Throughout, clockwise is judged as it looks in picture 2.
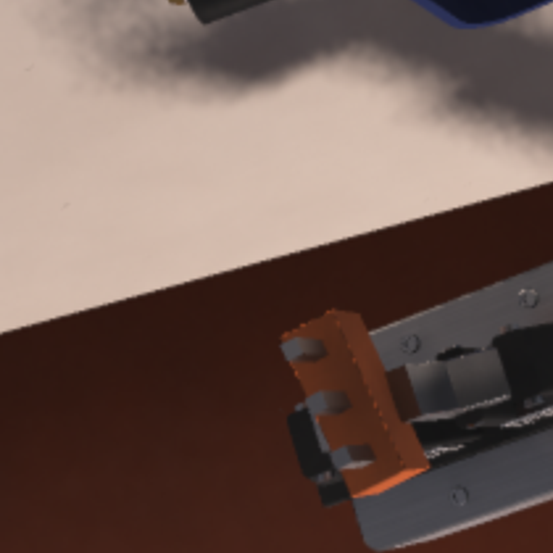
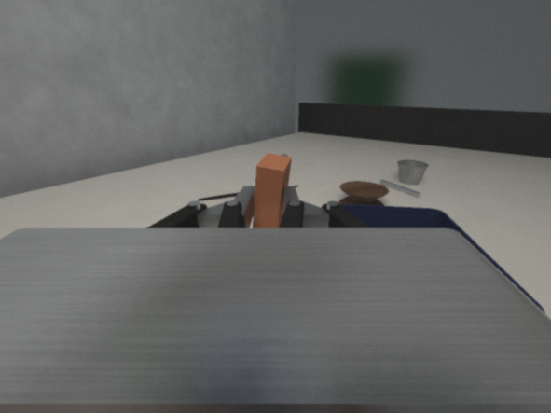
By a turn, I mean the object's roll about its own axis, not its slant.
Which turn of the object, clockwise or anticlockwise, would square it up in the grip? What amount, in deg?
anticlockwise, 7 degrees
